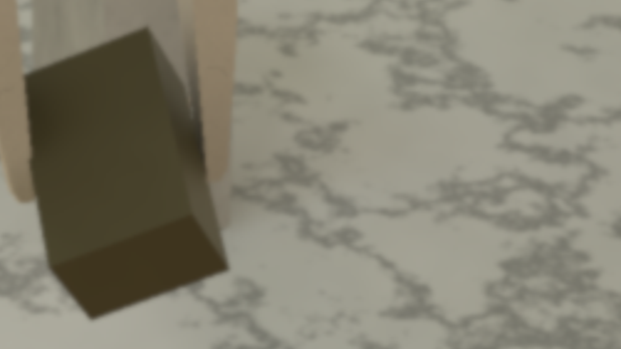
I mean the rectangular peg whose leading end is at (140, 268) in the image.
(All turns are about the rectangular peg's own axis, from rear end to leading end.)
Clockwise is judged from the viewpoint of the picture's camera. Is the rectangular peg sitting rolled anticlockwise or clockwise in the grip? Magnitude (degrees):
24° anticlockwise
